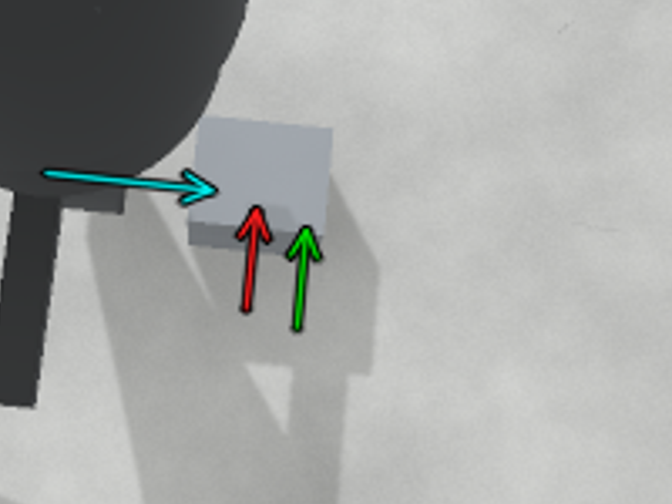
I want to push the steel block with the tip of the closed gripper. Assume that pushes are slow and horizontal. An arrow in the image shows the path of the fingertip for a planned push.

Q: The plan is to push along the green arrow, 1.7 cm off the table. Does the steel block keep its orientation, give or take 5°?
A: No
